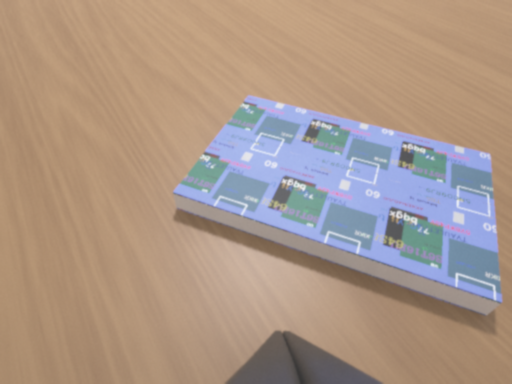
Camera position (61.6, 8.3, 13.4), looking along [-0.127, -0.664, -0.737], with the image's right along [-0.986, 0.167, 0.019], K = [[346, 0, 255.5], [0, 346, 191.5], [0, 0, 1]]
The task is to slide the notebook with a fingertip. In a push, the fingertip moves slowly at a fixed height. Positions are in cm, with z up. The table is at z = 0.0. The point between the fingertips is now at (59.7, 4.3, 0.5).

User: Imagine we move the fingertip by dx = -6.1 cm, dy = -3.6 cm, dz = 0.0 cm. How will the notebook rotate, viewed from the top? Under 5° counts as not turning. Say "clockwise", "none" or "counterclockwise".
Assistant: counterclockwise

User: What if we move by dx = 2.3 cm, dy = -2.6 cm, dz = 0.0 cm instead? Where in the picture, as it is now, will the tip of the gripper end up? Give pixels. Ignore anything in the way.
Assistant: (210, 291)
